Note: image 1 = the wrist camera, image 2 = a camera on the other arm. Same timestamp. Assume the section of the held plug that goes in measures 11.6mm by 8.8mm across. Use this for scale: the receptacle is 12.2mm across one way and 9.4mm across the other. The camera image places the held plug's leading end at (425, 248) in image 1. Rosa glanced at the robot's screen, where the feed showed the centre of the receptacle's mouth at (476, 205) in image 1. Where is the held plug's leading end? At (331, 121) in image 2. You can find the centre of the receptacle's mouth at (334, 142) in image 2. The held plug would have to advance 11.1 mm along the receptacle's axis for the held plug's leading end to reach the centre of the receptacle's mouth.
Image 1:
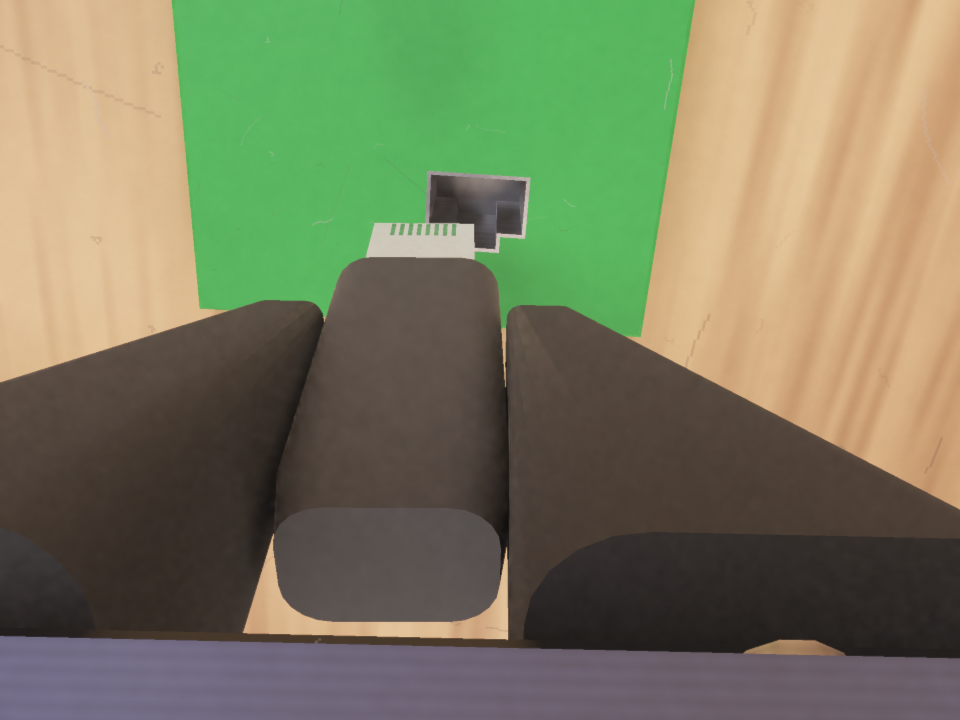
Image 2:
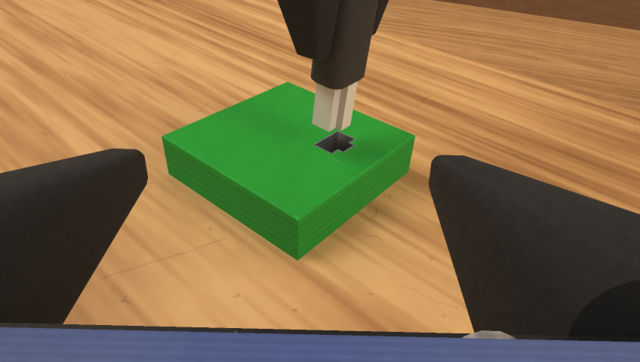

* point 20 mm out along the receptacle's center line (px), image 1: (472, 258)
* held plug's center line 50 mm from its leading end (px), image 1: (392, 532)
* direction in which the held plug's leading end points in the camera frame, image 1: [-0.01, -0.50, 0.86]
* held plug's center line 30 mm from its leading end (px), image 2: (345, 27)
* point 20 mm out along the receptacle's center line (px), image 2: (338, 87)
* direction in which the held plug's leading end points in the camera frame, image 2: [-0.11, 0.79, 0.61]
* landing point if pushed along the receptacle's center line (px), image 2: (329, 151)
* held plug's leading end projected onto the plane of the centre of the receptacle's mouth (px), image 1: (431, 220)

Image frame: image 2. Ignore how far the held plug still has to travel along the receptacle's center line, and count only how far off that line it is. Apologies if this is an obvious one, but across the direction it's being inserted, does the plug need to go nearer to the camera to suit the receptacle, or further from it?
further

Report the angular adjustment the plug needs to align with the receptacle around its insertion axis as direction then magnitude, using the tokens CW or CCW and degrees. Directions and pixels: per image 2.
CW 3

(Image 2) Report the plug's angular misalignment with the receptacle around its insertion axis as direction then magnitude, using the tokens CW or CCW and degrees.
CCW 3

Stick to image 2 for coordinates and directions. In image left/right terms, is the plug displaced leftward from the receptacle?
Yes

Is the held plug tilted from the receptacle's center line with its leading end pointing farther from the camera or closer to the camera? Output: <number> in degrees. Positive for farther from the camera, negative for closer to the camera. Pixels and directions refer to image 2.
1

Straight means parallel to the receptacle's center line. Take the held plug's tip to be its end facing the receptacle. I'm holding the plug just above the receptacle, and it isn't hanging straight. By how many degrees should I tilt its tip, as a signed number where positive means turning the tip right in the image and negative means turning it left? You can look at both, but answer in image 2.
4°

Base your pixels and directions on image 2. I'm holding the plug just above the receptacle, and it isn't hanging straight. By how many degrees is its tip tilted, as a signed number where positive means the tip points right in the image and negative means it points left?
-4°

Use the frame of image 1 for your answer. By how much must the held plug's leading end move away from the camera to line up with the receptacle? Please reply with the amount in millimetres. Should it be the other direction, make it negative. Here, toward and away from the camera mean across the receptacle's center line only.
-3.0

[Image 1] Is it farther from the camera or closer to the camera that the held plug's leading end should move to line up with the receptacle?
closer
